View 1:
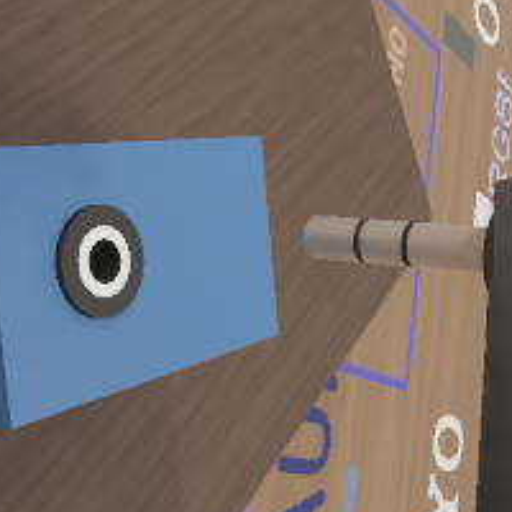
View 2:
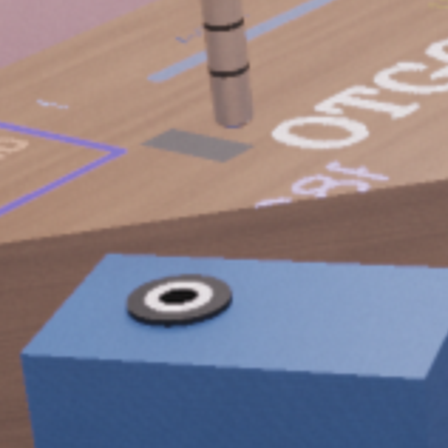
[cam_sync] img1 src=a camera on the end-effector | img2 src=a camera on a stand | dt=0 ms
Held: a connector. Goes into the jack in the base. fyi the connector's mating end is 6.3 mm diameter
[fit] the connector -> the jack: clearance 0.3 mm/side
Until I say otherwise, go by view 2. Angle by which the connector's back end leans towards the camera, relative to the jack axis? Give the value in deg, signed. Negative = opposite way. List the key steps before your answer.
Tip at (234, 122)
10 mm back along its center line: (227, 62)
If it were straight, that would be at (228, 60)
The difference has a component of 2.0 px towards the camera
At about 2.08 px/mm, that's 2.0 / 2.08 = 1.0 mm
Its back end leans asin(1.0 / 10) = 6° that way, so its tip points away from the camera
=> 6
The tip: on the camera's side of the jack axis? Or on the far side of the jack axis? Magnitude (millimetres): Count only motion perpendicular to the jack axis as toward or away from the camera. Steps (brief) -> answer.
View 2: tip at (234, 122), jack at (178, 296)
View 1: tip at (309, 236), jack at (104, 261)
Let g be the gap along the axis, d the offset away from view 2's camera, and s the offset to the right in view 2
s ≈ 11.9 mm
In view 2 it looks 25.8 mm out along the axis: 0.91 g + 0.41 d - 0.01 s = 25.8
In view 1 it looks -3.3 mm across the axis (down is positive): -0.88 d - 0.47 s = -3.3
Solving: g = 29.7 mm, d = -2.6 mm
=> Camera's side, 2.6 mm
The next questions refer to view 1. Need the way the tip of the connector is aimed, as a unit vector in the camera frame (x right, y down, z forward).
[-0.90, -0.08, 0.44]
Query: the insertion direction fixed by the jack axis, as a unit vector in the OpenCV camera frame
[-0.88, 0.01, 0.47]
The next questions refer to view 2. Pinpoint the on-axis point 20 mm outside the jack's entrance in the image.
(165, 182)
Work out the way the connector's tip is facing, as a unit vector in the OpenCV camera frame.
[0.12, 0.84, 0.53]
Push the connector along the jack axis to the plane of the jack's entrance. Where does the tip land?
(252, 295)
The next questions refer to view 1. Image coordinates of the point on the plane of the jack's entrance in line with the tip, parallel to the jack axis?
(156, 240)
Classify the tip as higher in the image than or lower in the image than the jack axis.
Higher
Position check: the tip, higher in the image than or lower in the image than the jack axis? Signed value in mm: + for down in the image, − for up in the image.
-3.1
